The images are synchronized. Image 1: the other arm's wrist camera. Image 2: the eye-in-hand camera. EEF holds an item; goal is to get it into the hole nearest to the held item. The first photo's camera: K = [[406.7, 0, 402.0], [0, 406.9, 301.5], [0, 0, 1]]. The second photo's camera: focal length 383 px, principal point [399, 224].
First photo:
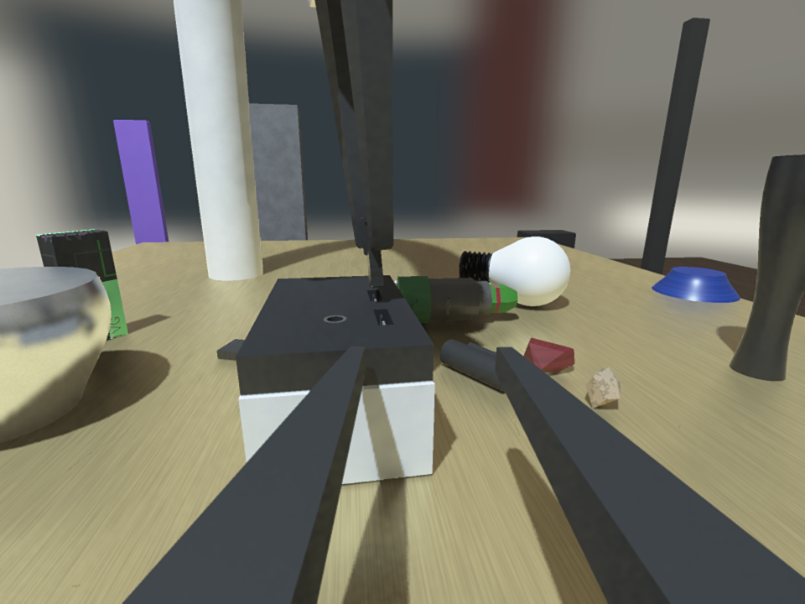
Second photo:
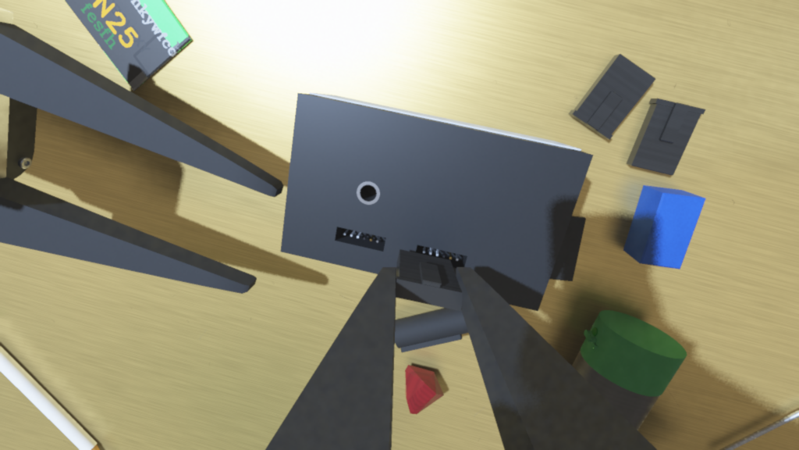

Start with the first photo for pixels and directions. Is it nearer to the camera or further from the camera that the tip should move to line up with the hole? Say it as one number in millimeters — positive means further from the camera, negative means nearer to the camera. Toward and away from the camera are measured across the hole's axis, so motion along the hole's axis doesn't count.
5.9

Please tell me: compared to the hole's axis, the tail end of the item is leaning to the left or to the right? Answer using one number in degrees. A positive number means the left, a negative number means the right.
4

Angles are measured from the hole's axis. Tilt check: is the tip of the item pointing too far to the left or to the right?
right

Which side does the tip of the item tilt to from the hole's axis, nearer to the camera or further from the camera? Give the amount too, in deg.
Nearer, 5°

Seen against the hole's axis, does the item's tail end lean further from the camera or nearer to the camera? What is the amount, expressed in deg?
Further, 5°

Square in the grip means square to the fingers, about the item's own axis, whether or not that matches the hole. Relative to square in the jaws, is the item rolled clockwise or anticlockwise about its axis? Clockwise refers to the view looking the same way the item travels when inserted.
Clockwise

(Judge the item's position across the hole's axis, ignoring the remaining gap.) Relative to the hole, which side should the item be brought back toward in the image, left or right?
Left

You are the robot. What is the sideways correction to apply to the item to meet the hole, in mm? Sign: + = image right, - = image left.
-0.7 mm
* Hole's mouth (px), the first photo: [374, 295]
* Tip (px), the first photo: [376, 283]
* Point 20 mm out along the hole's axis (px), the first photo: [374, 250]
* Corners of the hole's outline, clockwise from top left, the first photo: [366, 290], [378, 289], [383, 300], [370, 301]
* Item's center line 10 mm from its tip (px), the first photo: [374, 260]
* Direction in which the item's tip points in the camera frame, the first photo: [0.08, 0.98, 0.20]
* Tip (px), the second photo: [423, 261]
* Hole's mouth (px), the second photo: [440, 257]
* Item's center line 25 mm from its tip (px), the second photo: [428, 290]
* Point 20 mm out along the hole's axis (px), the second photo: [439, 281]
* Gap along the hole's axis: 6.7 mm
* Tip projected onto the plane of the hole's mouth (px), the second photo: [424, 254]
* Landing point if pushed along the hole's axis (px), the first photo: [376, 298]

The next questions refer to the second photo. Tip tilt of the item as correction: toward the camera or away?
As correction, the tip should be tilted 3° toward the camera.

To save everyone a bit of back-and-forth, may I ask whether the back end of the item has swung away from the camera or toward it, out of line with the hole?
Toward

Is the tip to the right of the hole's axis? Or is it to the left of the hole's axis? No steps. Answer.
Left

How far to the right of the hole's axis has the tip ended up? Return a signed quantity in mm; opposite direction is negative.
-5.9

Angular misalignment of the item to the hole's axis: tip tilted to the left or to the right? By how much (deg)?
Left, 6°

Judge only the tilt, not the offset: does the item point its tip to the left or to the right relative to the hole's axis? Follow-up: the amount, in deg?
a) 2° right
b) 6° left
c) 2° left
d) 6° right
b
